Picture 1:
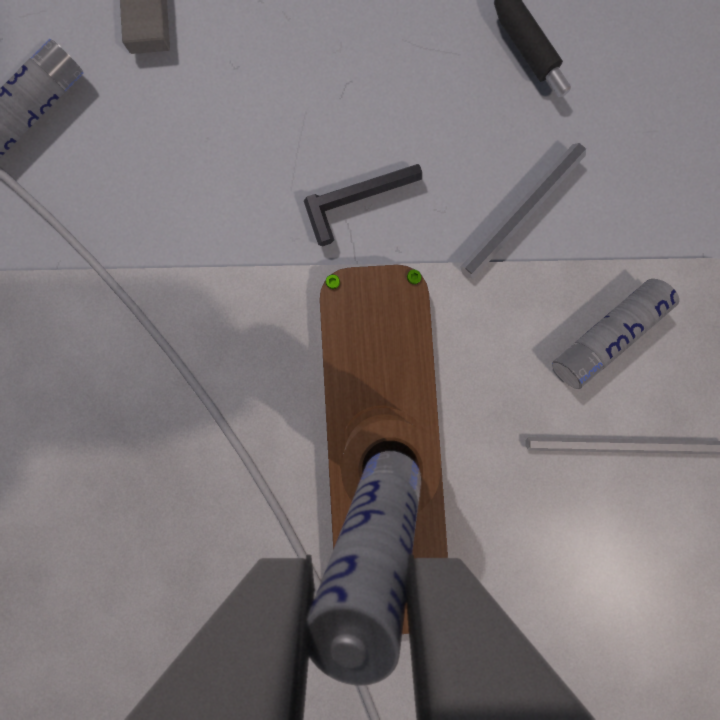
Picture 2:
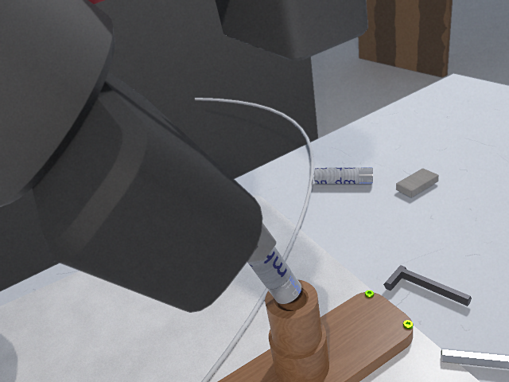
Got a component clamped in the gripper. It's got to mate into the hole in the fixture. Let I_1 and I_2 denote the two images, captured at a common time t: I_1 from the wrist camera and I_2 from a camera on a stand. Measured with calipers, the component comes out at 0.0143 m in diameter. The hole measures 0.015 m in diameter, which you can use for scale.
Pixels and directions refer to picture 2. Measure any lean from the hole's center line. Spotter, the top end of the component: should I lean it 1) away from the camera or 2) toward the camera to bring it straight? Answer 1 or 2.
2

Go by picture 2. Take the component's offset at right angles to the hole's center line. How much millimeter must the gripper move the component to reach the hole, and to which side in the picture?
0.9 mm to the right

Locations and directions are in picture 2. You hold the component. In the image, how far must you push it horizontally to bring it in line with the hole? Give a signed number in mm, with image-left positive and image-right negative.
-0.9 mm

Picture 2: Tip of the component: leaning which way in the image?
Right

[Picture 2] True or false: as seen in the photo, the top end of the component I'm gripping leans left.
True

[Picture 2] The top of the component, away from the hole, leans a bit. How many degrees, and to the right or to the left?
20.7° to the left
